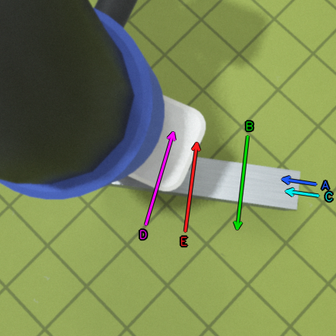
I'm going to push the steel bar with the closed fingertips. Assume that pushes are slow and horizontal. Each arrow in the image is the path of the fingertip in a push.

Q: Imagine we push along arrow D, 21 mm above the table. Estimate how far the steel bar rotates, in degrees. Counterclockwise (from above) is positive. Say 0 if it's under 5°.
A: -39
